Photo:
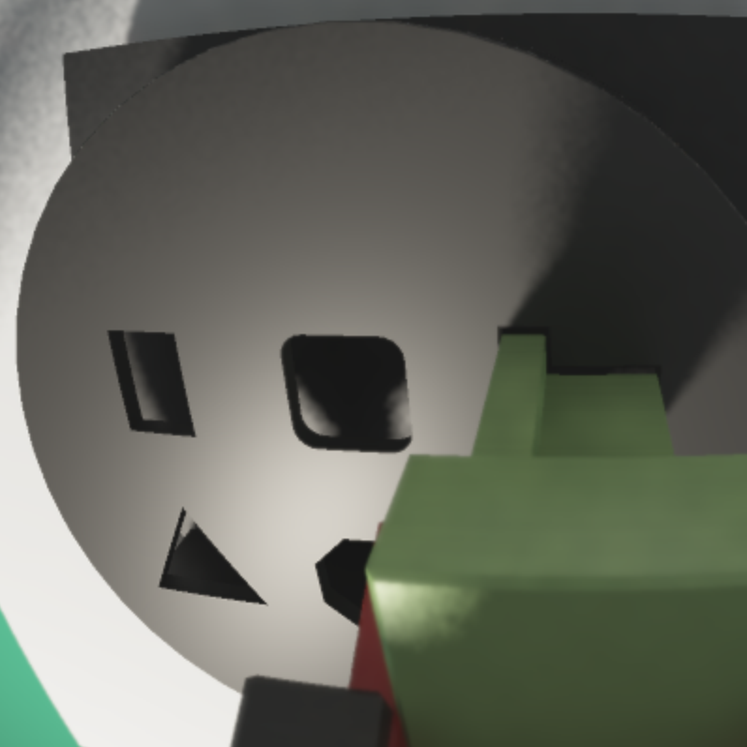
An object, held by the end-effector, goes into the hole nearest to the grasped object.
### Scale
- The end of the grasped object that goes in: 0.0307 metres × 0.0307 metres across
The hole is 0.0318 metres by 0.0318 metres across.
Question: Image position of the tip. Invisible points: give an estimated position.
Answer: (580, 402)
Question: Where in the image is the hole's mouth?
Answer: (580, 400)
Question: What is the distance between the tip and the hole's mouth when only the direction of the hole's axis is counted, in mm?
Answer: 0.2
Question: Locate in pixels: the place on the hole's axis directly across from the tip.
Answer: (580, 400)
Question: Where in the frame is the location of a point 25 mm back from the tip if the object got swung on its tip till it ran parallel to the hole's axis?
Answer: (580, 467)
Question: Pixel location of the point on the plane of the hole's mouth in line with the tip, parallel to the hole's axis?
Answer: (580, 402)
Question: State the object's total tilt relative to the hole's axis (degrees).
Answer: 0
